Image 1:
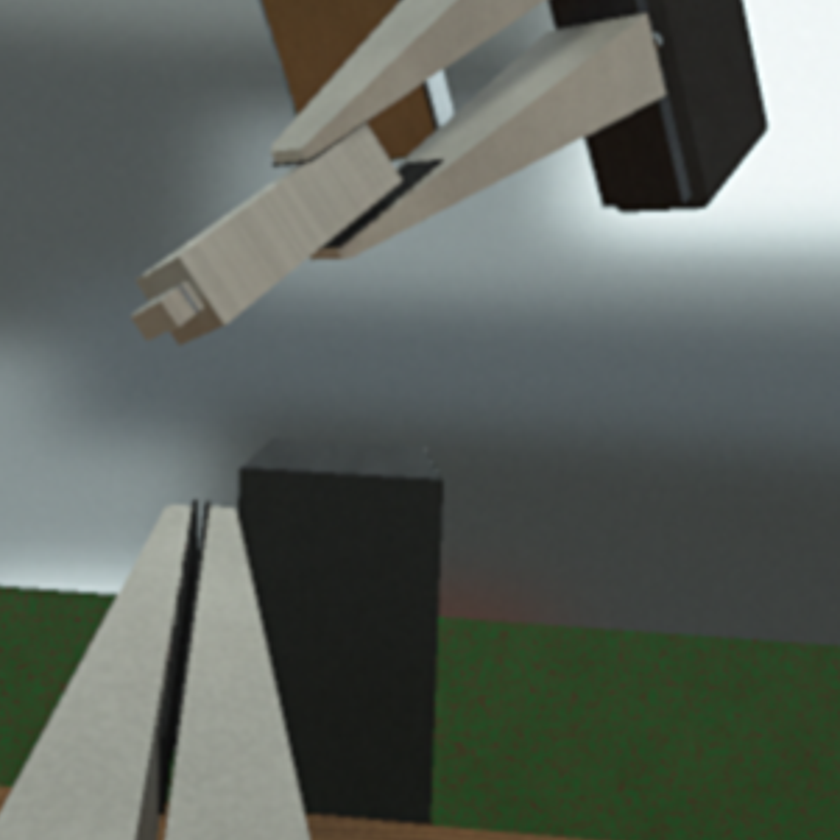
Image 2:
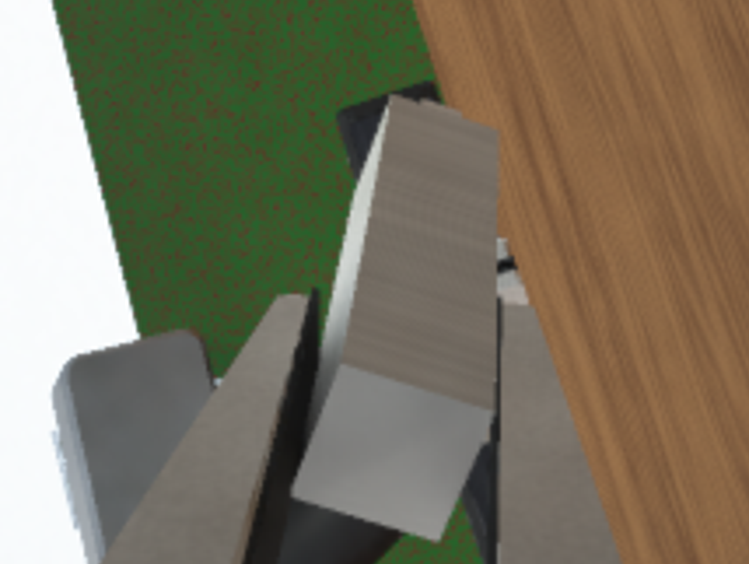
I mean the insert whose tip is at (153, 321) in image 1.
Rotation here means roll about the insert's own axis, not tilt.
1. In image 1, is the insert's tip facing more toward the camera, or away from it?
toward

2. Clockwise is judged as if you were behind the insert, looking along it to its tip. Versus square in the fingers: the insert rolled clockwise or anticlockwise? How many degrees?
clockwise, 18.3°

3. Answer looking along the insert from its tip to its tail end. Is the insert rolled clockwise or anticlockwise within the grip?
anticlockwise

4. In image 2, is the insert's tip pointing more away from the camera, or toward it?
away

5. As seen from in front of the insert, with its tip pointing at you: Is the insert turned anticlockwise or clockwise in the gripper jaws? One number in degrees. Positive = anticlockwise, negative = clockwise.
+18.3
